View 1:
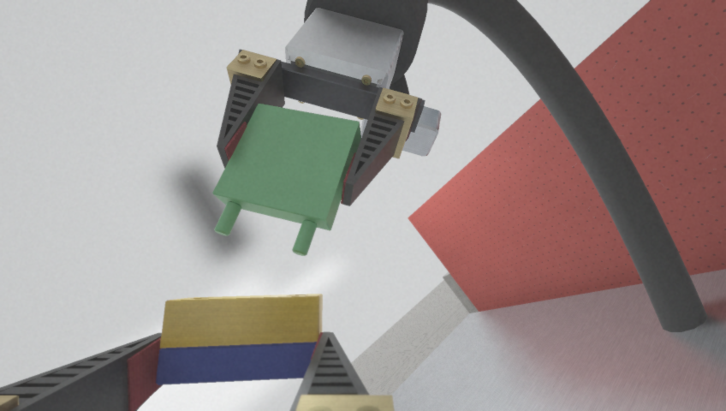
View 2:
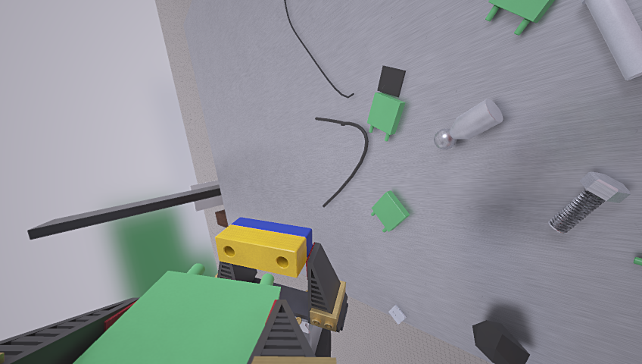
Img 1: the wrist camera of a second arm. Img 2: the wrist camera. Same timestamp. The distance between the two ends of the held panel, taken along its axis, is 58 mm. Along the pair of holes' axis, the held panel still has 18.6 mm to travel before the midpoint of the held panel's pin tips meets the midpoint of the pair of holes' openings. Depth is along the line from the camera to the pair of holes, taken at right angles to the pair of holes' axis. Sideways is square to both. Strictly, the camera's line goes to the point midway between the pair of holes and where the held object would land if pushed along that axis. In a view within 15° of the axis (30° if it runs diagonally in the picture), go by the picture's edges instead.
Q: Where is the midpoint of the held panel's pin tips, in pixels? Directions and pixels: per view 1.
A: (259, 243)
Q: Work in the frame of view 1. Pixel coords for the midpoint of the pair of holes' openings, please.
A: (250, 296)
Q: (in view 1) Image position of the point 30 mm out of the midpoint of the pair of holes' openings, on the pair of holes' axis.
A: (255, 210)
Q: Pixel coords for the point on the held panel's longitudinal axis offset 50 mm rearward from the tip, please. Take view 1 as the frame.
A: (304, 135)
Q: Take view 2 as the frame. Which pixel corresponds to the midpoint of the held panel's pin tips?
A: (234, 273)
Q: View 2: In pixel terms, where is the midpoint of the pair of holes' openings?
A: (254, 257)
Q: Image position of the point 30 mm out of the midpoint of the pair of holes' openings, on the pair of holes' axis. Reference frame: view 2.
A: (217, 298)
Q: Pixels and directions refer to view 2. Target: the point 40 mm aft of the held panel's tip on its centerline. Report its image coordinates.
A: (193, 344)
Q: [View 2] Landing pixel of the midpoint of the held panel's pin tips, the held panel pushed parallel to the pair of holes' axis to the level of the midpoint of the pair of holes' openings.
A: (255, 250)
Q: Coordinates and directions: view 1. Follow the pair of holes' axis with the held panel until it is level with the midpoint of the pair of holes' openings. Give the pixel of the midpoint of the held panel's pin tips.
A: (256, 295)
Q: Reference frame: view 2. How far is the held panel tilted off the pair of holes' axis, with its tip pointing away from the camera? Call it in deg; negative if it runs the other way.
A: 17
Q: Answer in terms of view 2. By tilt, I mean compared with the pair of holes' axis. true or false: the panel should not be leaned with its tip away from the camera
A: true
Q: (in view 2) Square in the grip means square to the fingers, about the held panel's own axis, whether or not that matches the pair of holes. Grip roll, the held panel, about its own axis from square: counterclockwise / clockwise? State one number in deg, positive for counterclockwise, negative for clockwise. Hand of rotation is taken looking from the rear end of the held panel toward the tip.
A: -8
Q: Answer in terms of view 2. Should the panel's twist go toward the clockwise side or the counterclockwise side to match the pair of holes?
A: counterclockwise
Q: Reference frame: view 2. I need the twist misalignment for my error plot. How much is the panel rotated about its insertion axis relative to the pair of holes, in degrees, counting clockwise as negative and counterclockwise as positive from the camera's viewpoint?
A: -8°
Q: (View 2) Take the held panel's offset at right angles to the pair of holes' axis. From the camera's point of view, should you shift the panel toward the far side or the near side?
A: The far side
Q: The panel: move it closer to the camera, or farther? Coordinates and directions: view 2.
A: Farther
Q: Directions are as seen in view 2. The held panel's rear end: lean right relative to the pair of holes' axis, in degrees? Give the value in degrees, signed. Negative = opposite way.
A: 8
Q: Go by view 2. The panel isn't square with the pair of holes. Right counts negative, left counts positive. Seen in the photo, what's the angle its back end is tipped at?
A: -8°
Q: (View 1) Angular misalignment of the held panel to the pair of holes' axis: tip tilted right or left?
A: Left
